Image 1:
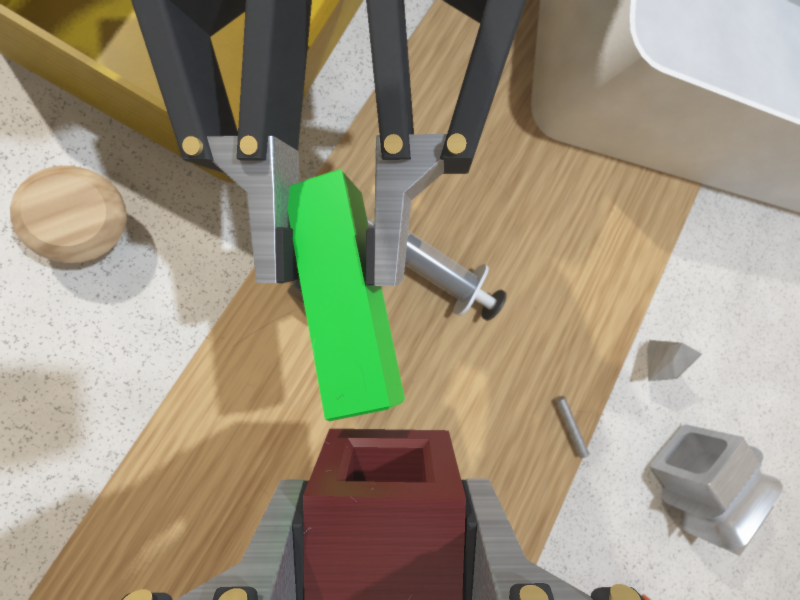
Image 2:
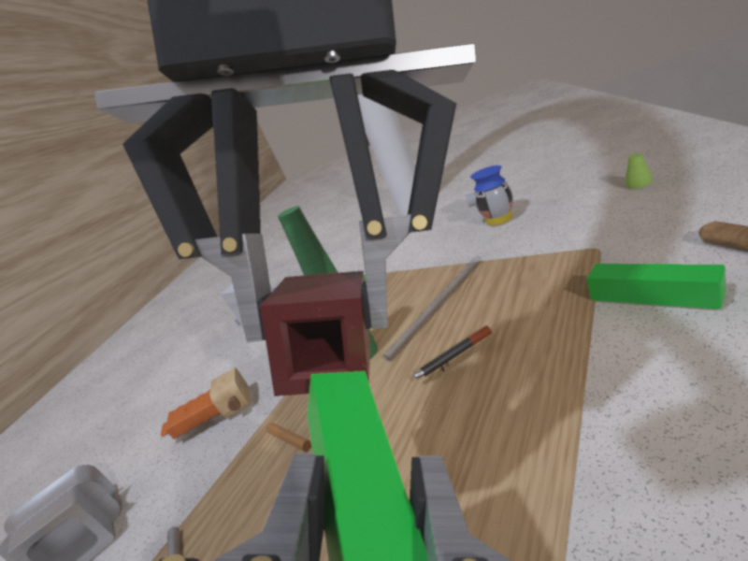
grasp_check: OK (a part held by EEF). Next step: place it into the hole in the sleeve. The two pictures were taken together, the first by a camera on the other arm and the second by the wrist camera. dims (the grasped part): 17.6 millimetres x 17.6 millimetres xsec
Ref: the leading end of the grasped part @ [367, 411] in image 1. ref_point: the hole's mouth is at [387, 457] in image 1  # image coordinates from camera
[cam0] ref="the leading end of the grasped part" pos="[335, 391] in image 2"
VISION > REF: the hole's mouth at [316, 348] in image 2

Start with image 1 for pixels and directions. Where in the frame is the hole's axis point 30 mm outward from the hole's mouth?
[388, 337]
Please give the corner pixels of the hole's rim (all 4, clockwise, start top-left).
[353, 440], [423, 441], [427, 478], [344, 477]
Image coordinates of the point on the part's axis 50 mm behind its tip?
[334, 238]
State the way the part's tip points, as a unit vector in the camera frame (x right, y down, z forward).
[0.21, 0.96, -0.17]
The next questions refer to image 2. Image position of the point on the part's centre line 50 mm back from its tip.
[371, 544]
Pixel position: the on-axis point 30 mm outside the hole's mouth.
[301, 393]
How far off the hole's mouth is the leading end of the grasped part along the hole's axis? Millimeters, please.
6.5 mm
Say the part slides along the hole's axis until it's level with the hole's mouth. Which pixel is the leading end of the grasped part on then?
[336, 381]
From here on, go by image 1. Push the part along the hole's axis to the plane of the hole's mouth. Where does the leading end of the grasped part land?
[367, 434]
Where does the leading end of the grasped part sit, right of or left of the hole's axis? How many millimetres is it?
left, 5.1 mm
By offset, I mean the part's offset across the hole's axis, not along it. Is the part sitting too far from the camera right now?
Yes
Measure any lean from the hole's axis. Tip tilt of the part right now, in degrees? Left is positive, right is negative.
-12.0°
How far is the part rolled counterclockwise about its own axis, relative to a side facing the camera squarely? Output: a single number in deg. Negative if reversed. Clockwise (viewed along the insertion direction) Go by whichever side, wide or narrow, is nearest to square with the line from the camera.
-18.5
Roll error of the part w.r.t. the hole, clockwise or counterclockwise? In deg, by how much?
clockwise, 11.8°
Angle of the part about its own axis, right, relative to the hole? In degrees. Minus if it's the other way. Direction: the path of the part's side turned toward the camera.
-11.8
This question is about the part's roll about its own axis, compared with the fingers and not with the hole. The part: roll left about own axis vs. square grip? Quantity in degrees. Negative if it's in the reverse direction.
+8.0
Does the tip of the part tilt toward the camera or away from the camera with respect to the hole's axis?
toward
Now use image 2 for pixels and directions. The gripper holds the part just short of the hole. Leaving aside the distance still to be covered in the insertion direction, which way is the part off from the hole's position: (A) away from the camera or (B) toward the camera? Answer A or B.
A
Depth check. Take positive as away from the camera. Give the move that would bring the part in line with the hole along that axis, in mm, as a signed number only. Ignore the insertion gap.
-10.4
